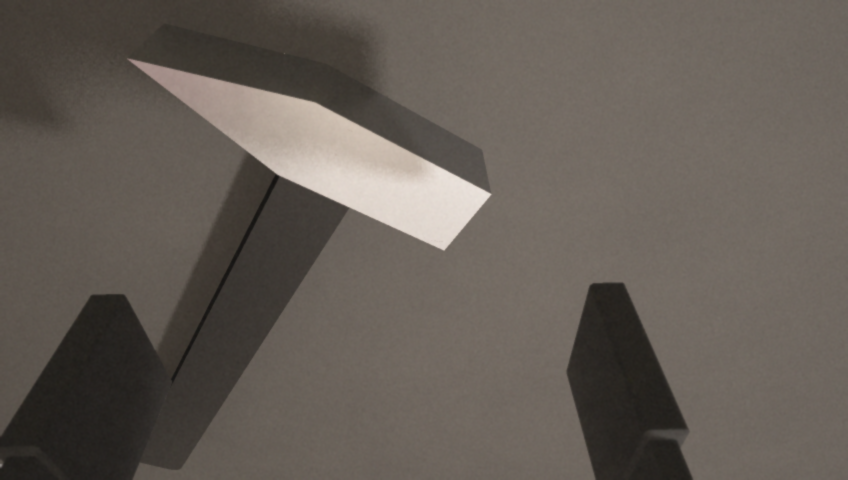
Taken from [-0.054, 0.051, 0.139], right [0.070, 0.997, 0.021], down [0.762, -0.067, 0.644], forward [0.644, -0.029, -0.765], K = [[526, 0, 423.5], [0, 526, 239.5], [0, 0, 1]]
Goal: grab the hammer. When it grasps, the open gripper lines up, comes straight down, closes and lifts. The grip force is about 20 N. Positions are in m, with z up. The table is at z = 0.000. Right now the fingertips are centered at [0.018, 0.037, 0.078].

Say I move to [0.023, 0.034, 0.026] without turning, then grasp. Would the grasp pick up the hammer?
No

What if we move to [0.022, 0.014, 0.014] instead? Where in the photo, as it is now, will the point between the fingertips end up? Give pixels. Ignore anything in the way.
[301, 168]

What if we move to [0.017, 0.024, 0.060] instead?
[309, 267]

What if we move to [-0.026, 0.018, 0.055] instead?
[218, 48]

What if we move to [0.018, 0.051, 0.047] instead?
[436, 221]
